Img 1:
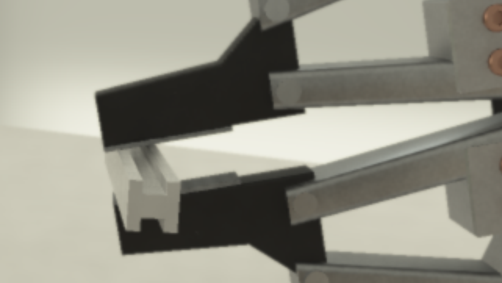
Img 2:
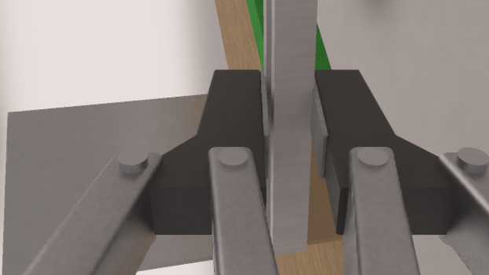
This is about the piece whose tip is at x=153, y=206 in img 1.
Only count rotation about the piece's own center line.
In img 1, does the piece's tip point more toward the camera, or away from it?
toward
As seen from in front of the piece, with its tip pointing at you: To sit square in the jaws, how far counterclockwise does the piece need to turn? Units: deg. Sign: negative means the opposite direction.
12.9
